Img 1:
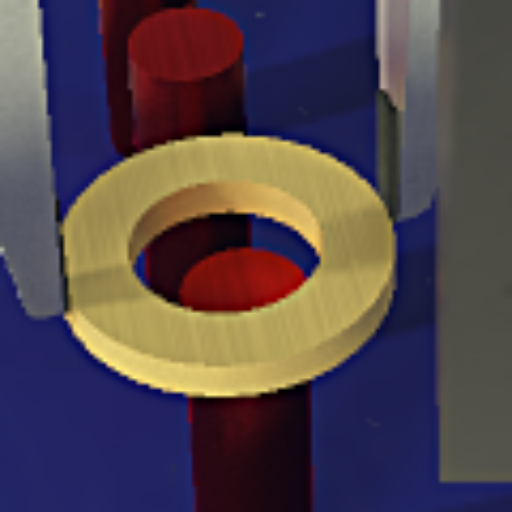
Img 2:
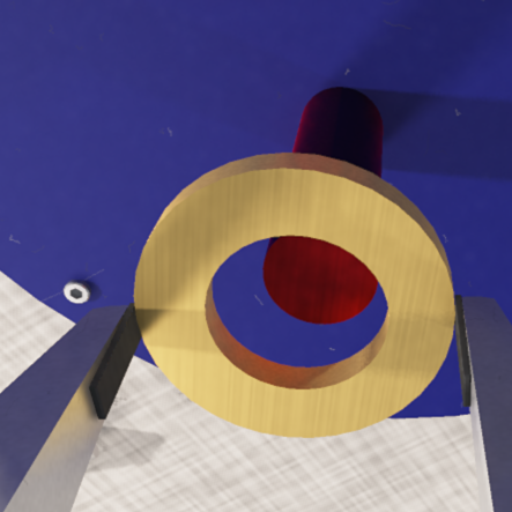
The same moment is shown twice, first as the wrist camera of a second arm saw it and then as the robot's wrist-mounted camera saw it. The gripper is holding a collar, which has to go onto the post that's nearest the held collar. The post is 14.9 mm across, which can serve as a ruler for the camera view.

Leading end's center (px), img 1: (227,277)
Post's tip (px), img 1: (244,292)
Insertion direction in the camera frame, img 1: [0.03, 0.74, 0.68]
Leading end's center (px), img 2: (301,296)
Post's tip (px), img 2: (321,276)
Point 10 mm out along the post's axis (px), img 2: (315,317)
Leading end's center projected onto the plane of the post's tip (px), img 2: (304,281)
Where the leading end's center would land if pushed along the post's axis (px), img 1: (228,301)
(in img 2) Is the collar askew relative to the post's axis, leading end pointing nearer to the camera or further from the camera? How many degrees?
0°
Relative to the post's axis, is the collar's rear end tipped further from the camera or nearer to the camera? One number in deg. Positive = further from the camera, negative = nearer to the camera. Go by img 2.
0
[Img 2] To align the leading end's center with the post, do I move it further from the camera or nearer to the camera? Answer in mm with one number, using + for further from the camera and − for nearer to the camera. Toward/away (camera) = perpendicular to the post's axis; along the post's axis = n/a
-1.1
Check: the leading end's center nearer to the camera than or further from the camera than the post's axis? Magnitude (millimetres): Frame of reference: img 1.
1.3 mm nearer
